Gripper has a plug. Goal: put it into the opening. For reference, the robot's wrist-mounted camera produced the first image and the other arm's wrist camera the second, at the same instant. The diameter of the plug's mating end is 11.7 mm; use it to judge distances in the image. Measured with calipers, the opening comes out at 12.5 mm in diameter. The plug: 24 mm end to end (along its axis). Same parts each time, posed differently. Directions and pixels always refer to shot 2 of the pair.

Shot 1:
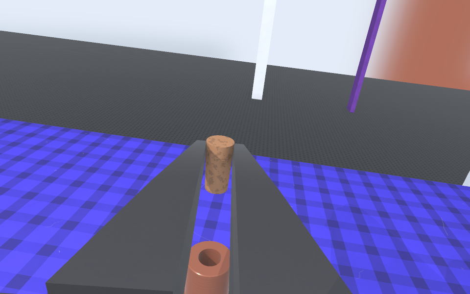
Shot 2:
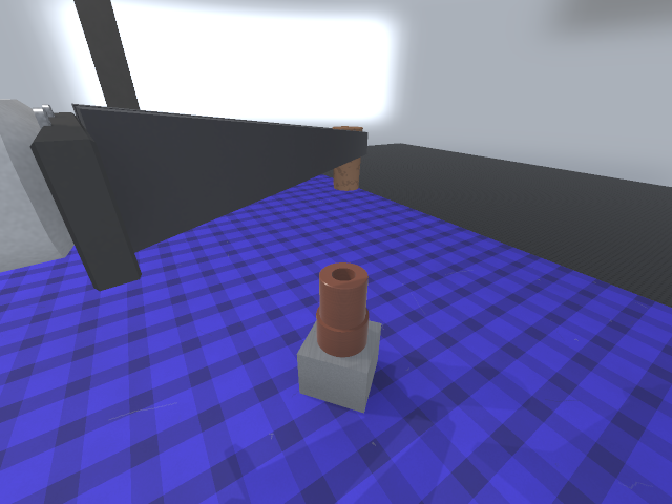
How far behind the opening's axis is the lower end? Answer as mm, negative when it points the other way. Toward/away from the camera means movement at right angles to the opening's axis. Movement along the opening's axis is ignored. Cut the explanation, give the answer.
0

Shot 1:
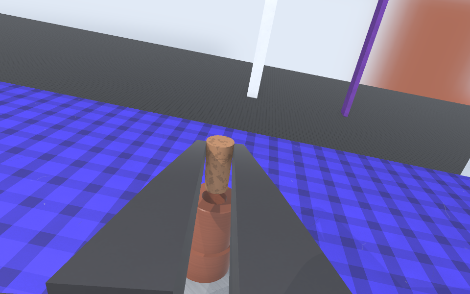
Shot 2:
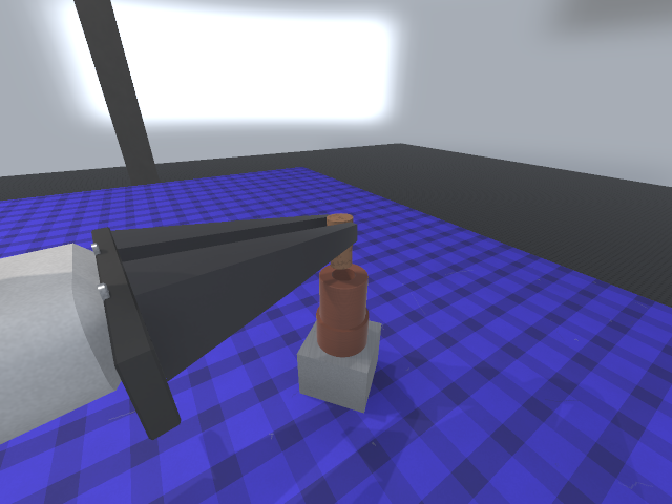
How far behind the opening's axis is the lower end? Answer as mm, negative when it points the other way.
-1

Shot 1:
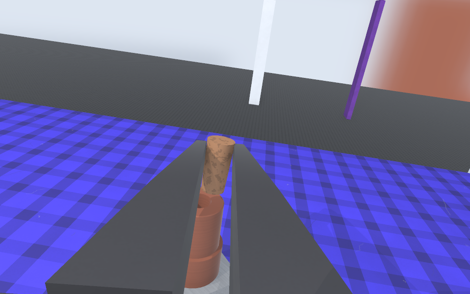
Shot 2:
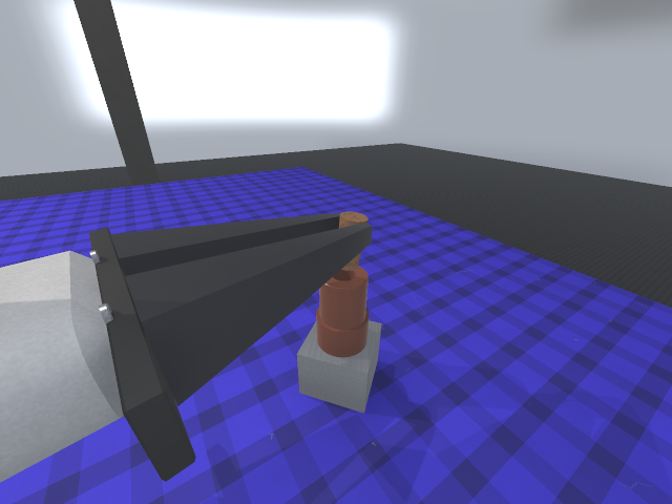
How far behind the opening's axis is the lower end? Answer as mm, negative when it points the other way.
-7

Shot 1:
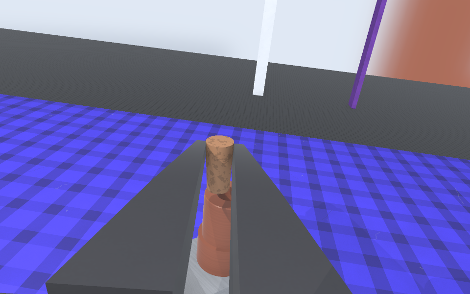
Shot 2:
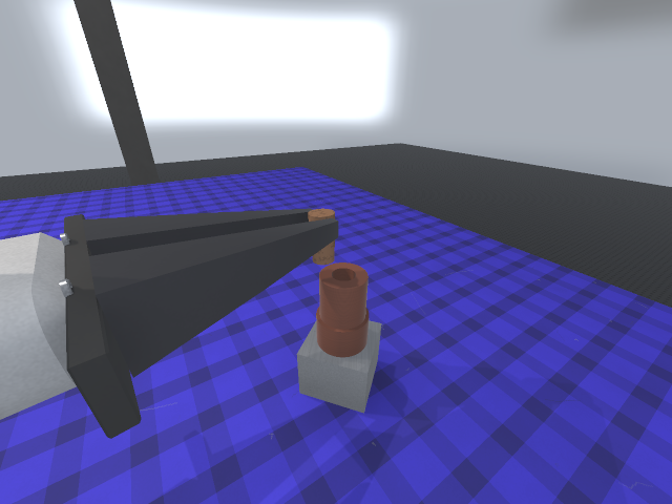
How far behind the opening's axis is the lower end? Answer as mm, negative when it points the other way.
-1

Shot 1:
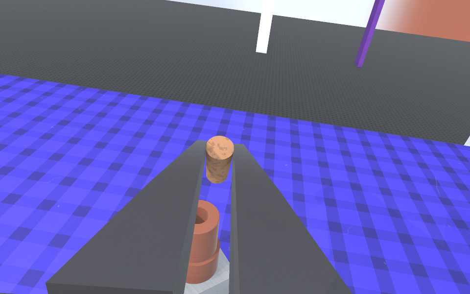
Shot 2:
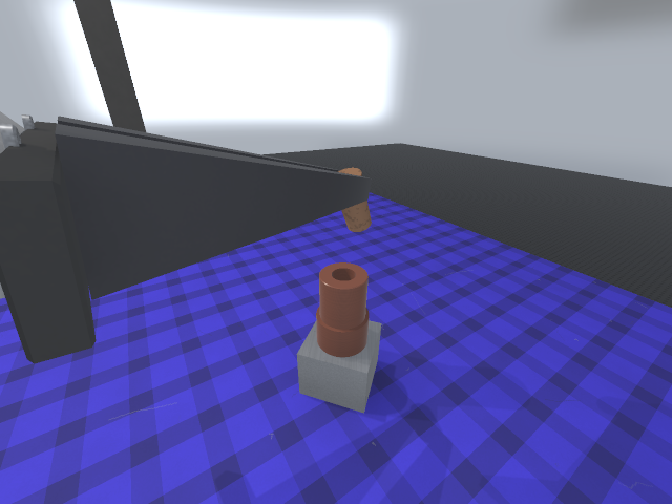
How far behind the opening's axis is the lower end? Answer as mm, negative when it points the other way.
-6
